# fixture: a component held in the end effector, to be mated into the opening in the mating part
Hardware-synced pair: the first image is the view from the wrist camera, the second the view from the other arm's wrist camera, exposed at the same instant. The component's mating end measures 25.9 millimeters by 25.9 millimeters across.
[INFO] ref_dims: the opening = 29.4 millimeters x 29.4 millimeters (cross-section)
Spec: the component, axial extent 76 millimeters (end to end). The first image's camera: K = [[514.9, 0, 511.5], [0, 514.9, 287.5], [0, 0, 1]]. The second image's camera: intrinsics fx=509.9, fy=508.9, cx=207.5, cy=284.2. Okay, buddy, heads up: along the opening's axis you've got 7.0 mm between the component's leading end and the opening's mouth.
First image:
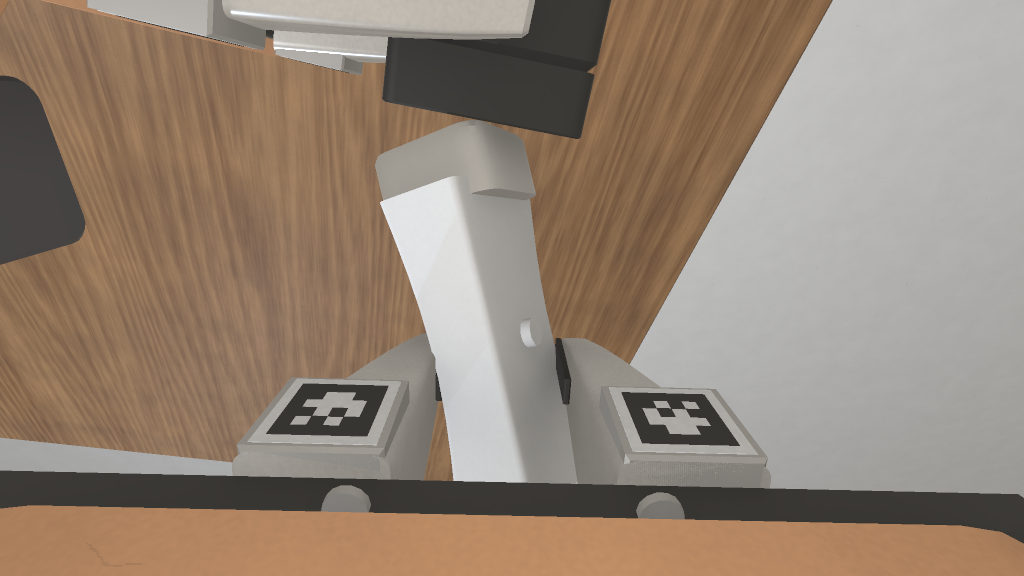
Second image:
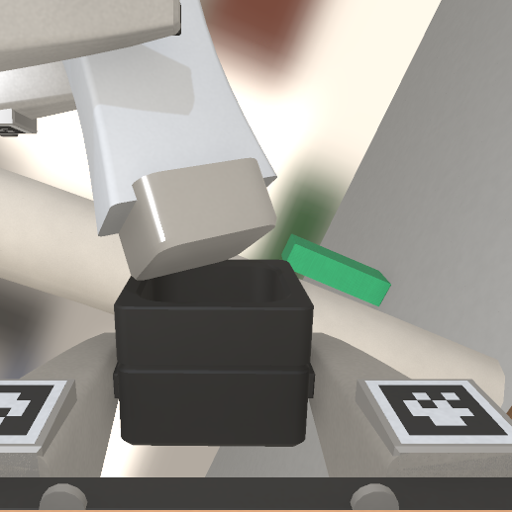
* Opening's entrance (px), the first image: (485,119)
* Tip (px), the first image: (450,147)
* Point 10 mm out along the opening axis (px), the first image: (478,166)
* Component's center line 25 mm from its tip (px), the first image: (477,261)
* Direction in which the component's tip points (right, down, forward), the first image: [-0.23, -0.97, -0.01]
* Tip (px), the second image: (202,254)
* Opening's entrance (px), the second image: (213,279)
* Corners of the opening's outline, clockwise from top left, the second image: (154,262), (274,263), (291,301), (136,300)
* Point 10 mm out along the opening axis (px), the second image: (214,234)
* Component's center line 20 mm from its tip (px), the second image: (173,163)
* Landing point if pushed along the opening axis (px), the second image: (202,287)
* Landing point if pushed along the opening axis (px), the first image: (455,113)

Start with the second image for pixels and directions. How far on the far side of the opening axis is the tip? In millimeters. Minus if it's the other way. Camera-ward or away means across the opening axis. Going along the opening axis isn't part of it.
-6.3

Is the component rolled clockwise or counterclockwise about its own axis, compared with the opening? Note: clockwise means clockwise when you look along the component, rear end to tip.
Counterclockwise

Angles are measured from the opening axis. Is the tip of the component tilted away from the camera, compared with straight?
No

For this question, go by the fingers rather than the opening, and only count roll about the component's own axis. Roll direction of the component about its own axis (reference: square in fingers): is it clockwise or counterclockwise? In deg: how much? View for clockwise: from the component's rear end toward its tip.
26.7° counterclockwise

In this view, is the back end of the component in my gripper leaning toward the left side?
Yes

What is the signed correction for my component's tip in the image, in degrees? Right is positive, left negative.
-17.7°

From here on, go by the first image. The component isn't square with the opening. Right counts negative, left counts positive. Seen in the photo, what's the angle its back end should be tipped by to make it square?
21.8°

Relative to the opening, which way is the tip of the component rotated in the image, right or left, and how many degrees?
Left, 21.8 degrees

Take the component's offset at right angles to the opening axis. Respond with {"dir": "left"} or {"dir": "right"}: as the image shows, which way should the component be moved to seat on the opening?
{"dir": "right"}
